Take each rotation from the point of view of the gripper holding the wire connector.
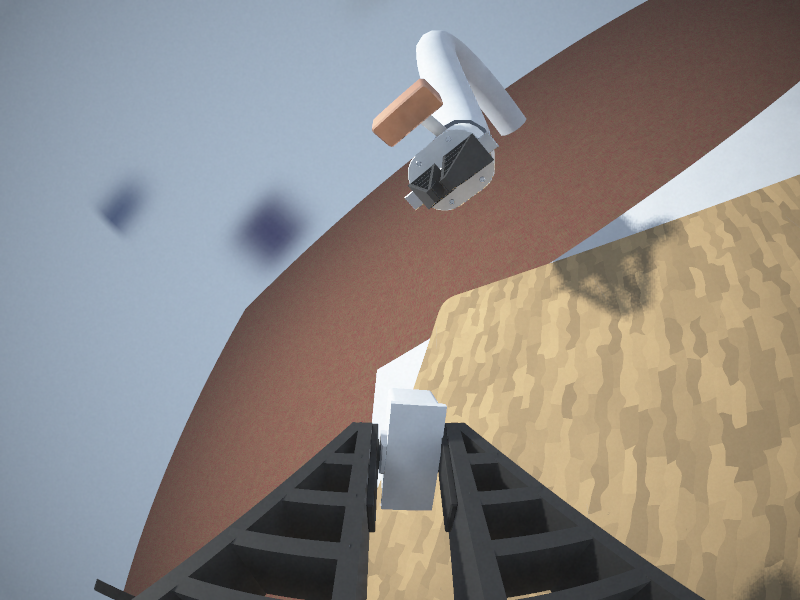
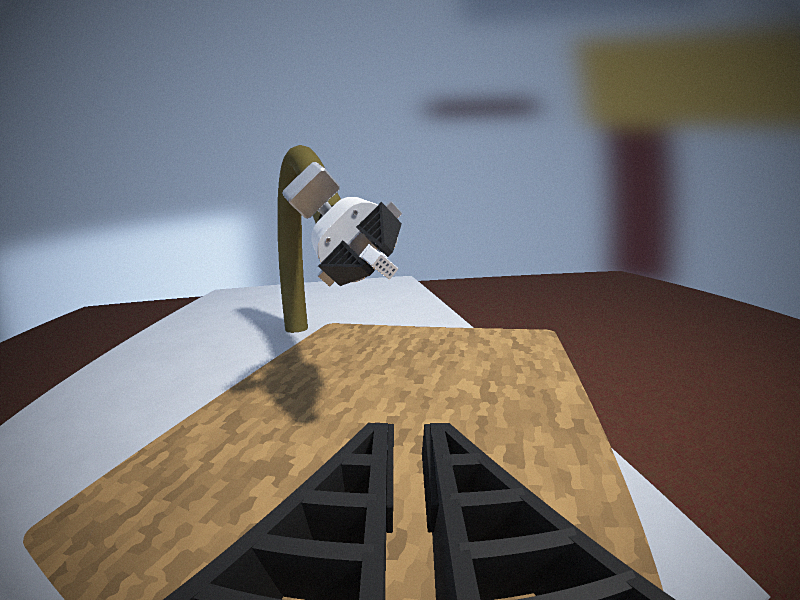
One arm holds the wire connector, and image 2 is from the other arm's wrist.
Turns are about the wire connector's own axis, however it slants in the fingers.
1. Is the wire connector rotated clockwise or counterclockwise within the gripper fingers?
Clockwise
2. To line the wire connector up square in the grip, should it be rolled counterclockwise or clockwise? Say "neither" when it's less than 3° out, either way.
Counterclockwise
